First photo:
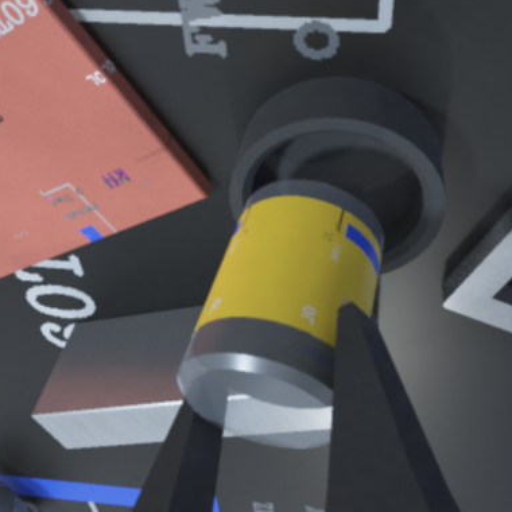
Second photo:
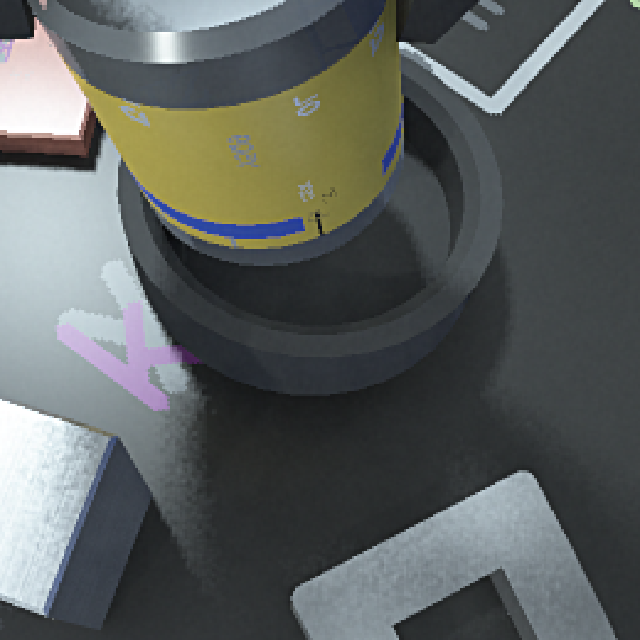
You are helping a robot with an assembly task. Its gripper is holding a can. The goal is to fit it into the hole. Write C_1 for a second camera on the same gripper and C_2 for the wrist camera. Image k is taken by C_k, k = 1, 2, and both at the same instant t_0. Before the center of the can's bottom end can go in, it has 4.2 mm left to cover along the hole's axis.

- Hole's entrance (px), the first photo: (335, 207)
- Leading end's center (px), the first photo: (314, 225)
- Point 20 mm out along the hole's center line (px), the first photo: (329, 266)
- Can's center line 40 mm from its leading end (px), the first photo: (271, 369)
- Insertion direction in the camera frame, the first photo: [0.10, -0.64, 0.76]
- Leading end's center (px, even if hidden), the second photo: (272, 156)
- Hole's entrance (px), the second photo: (311, 178)
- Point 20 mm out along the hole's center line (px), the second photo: (320, 102)
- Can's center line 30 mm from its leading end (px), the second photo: (231, 25)
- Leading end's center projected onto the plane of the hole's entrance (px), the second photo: (272, 171)
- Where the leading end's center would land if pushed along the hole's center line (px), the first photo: (315, 213)
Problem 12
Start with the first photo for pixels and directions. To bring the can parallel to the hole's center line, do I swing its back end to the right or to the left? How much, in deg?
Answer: Right, 7°
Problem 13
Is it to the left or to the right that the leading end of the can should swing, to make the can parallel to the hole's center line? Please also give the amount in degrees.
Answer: Left, 7°
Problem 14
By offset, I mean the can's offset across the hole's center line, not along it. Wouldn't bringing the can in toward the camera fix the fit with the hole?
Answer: Yes
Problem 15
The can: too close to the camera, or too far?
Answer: Too far
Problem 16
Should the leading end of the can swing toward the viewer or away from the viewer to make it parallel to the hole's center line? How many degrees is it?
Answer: Away, 6°
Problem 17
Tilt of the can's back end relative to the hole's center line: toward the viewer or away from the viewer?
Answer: Away
